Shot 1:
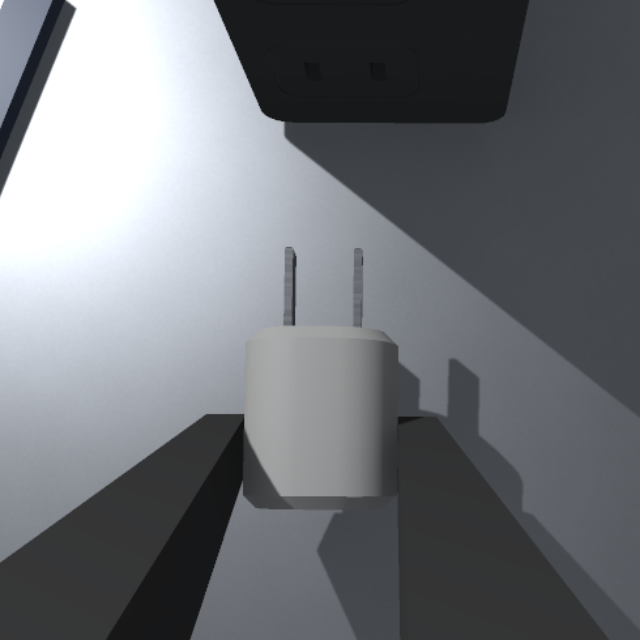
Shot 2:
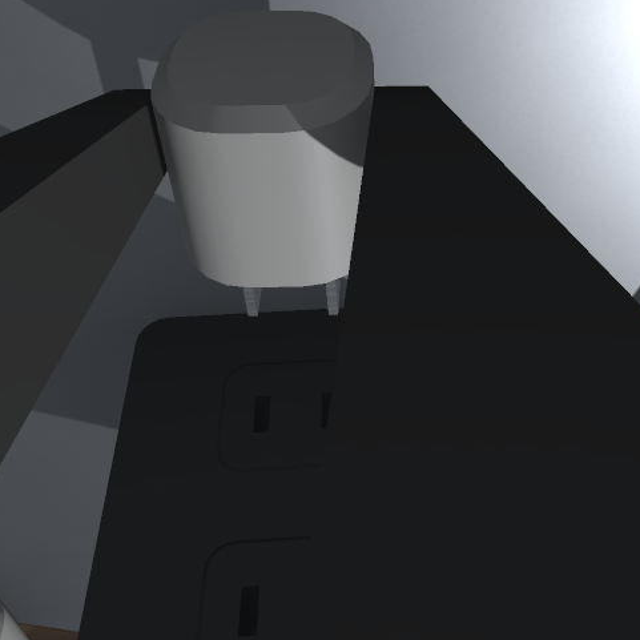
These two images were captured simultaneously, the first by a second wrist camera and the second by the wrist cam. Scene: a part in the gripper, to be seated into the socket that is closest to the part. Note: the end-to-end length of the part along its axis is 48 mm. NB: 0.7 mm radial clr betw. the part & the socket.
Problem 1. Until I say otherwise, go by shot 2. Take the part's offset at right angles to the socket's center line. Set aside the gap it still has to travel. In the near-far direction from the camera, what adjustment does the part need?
Move it farther from the camera.

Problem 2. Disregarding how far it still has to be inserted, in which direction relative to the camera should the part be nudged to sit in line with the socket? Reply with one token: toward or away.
away

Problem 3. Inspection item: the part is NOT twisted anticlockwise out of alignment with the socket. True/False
True

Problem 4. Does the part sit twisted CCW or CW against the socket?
It sits twisted 3° CW.

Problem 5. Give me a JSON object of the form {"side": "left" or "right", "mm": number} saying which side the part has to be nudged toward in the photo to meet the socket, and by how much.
{"side": "left", "mm": 2.6}

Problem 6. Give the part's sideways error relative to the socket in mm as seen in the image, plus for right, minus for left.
+2.6 mm

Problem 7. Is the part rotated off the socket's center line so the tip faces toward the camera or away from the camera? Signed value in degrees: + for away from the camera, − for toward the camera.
-1

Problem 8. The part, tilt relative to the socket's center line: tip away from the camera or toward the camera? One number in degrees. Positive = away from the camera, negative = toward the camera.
-1

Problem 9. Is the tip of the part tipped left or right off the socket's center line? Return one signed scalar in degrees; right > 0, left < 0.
0
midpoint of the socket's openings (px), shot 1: (345, 72)
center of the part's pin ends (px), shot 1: (324, 250)
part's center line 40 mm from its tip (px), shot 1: (321, 463)
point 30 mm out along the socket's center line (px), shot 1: (343, 222)
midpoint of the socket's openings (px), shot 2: (295, 411)
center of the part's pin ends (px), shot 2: (295, 301)
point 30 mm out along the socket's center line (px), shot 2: (280, 311)
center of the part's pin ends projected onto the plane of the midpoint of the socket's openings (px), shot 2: (311, 425)
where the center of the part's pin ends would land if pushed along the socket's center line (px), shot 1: (328, 64)
